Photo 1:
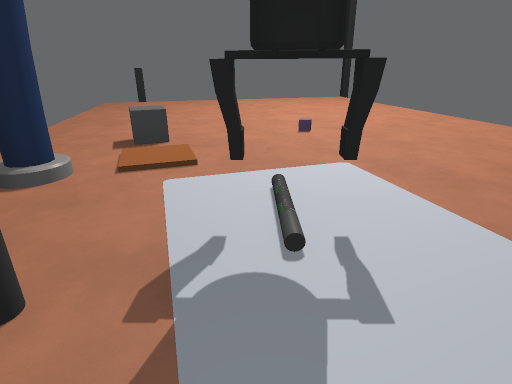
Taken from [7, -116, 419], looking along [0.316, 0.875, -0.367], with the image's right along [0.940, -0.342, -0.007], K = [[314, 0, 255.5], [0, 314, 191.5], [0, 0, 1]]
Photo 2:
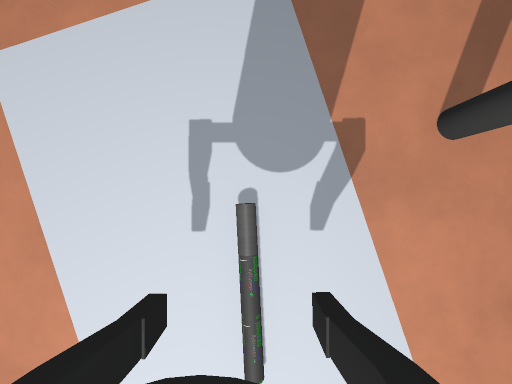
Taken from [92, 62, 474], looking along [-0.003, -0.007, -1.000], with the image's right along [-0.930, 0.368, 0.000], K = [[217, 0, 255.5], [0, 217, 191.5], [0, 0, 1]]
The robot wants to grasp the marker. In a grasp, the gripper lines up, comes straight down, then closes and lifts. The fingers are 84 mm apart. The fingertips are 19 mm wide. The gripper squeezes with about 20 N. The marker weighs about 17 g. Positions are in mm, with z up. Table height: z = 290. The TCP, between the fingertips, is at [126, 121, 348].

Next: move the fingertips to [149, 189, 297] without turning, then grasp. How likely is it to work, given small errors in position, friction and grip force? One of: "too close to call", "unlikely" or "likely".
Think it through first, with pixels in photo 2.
Open fingertips: [196, 365] and [299, 364]
Their height above the table: 7 mm
Way in: clear.
The fingers overlap it by 9 mm from their tips.
Width at the pads: 15 mm
Once gripped, the pads press on it head-on.
Weight: about 17 g
Center of mass: [249, 289], 63 mm horizontally from the middle of where it's gripped
The pads can hold that.
Answer: likely
